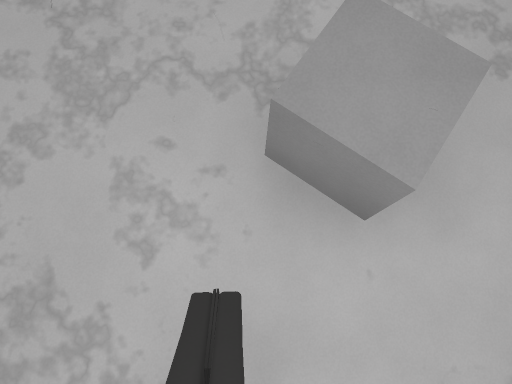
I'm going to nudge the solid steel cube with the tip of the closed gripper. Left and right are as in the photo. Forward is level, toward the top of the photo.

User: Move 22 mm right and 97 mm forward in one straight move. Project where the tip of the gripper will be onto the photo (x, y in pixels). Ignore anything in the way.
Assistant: [283, 32]

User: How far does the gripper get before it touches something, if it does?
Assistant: About 52 mm

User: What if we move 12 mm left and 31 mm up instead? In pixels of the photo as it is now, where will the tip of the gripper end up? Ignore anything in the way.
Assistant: [152, 312]

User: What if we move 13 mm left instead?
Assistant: [175, 306]

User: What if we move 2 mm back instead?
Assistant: [217, 312]
